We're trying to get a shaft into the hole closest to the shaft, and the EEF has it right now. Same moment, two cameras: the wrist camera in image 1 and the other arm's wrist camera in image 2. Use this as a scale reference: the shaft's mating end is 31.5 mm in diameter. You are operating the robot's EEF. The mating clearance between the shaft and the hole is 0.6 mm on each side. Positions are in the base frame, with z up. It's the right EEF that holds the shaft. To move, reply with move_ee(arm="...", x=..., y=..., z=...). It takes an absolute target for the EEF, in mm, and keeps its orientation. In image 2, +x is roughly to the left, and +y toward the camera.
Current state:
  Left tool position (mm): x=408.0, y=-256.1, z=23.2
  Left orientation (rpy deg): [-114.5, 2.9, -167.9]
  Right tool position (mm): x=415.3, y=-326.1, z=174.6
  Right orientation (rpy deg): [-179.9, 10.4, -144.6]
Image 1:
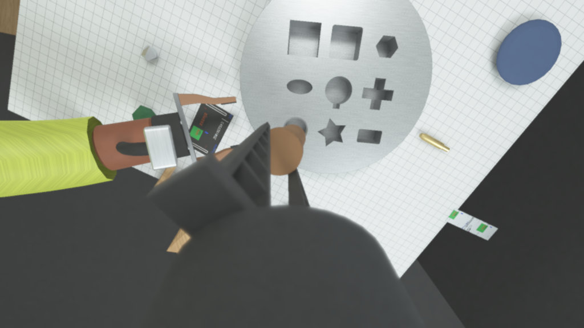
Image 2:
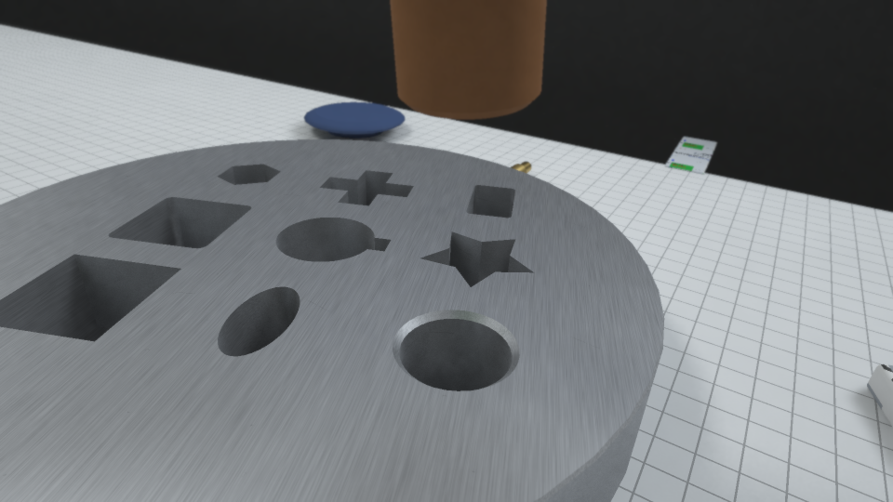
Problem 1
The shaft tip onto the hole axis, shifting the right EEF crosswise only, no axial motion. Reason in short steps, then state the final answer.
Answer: Now at x=415.3, y=-326.1, z=174.6
Move by x=-0.6, y=-2.4, z=0.0
x: 415.3 - 0.6 = 414.7
y: -326.1 - 2.4 = -328.5
z: 174.6 + 0.0 = 174.6
Answer: move_ee(arm="right", x=414.7, y=-328.5, z=174.6)
